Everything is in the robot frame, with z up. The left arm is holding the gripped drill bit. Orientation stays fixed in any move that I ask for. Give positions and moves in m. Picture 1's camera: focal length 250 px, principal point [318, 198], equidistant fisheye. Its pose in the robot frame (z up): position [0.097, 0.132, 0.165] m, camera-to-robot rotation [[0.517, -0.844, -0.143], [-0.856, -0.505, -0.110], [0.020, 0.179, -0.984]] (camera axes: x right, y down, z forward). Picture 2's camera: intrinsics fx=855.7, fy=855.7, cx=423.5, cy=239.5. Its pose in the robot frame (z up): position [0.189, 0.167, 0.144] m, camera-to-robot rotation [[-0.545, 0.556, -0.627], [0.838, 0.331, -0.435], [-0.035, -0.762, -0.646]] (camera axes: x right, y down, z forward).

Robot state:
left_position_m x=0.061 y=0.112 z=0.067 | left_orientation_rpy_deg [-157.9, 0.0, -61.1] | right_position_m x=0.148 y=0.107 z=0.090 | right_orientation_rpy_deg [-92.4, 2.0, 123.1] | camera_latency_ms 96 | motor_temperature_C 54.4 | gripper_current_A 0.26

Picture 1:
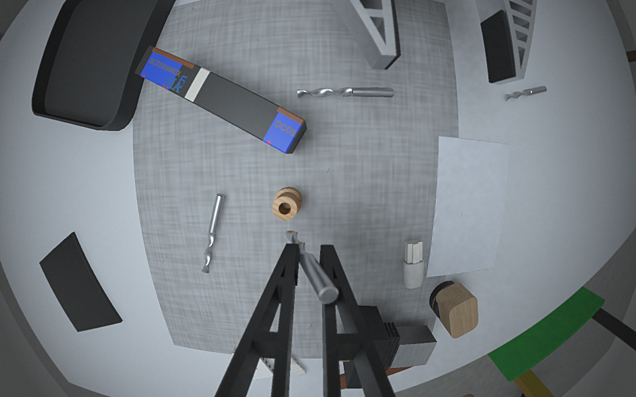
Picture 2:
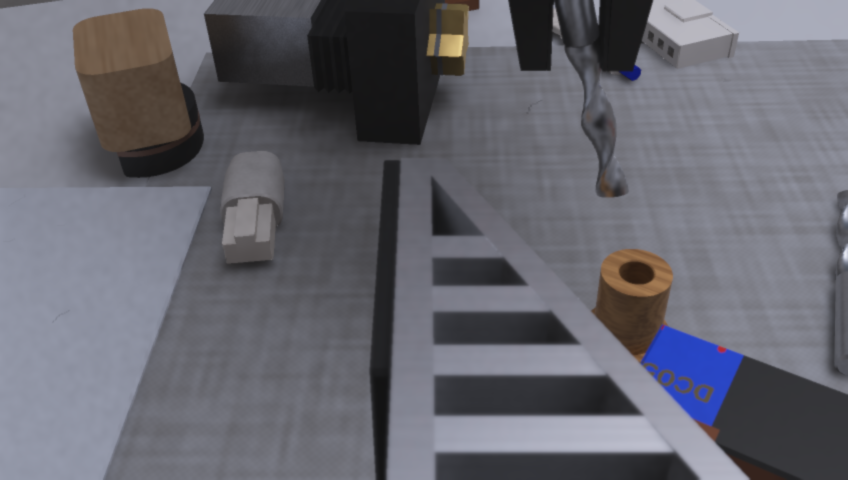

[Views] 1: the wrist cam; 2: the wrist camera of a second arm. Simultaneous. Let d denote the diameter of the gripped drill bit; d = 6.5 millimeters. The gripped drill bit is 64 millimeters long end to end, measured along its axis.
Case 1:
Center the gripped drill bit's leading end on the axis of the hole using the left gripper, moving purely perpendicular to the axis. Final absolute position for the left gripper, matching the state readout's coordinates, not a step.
x=0.068 y=0.122 z=0.067
